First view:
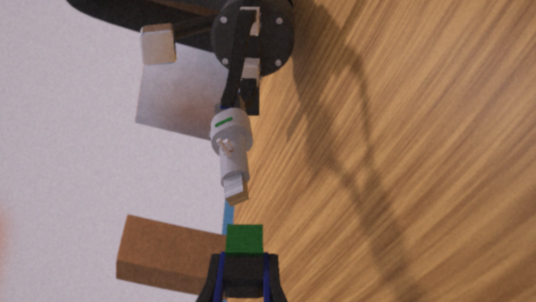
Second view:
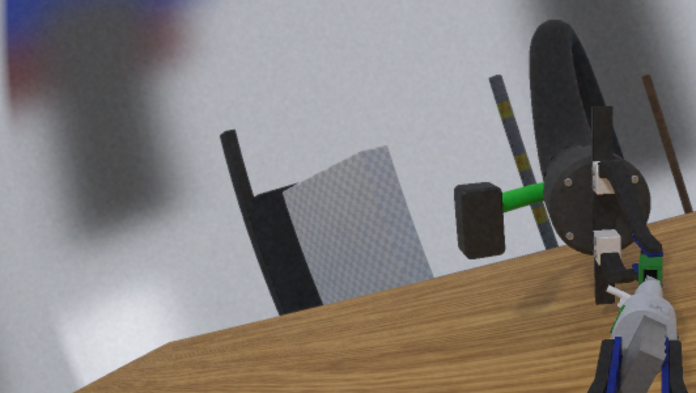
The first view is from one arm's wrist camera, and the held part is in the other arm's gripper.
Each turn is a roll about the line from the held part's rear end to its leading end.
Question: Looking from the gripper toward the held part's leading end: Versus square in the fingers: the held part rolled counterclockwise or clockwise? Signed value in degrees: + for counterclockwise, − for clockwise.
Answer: -25.0

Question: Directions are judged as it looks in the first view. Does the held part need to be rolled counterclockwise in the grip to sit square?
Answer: no

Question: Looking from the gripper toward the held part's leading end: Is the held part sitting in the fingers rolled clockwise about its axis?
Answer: yes
